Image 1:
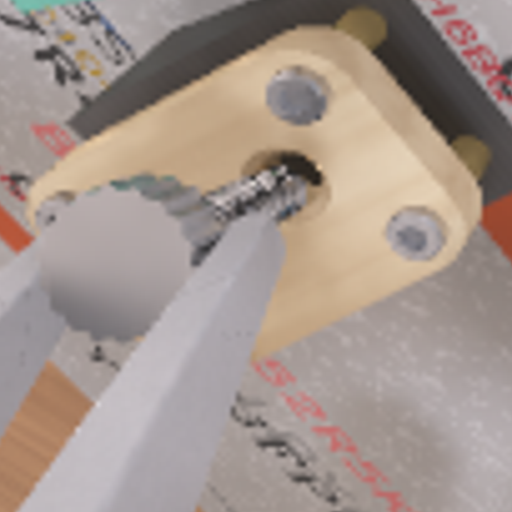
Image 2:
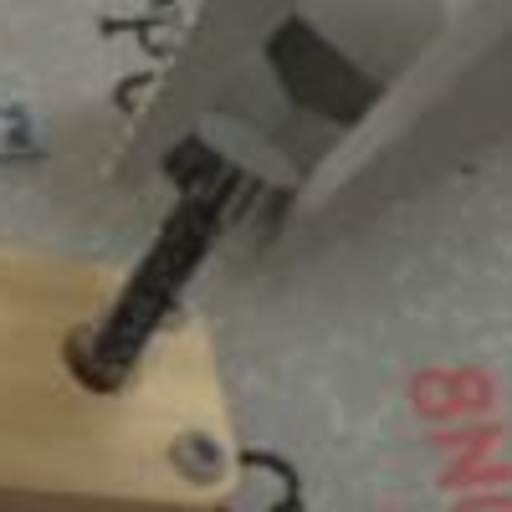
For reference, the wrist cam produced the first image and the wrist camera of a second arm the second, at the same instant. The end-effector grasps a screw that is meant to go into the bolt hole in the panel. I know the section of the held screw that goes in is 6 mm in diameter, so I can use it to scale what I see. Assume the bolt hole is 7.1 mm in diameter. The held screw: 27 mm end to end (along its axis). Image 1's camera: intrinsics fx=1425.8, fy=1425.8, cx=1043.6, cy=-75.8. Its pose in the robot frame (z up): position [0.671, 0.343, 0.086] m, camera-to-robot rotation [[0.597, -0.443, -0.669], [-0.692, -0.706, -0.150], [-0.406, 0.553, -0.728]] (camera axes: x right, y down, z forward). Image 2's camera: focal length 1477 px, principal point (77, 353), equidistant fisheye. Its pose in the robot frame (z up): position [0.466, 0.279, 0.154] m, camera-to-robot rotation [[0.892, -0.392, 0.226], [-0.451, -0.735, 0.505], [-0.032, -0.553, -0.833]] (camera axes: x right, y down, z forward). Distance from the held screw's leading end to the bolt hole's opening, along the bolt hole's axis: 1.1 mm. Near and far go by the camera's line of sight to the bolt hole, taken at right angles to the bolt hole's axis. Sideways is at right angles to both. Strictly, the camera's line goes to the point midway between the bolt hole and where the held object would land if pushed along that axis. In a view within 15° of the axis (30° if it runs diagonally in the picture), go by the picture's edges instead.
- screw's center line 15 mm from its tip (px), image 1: (199, 228)
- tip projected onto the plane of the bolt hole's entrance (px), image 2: (101, 360)
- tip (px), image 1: (281, 191)
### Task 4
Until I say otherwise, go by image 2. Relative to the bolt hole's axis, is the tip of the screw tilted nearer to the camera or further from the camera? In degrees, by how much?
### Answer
19 deg nearer
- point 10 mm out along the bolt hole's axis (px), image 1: (239, 239)
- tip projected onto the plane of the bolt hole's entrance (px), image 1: (286, 186)
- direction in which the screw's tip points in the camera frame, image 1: [0.01, -0.05, 1.00]
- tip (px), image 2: (106, 354)
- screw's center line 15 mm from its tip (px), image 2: (179, 244)
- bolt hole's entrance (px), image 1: (285, 185)
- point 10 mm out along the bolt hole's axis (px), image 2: (145, 306)
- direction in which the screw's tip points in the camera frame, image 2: [-0.49, 0.76, 0.43]
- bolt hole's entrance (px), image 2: (101, 360)
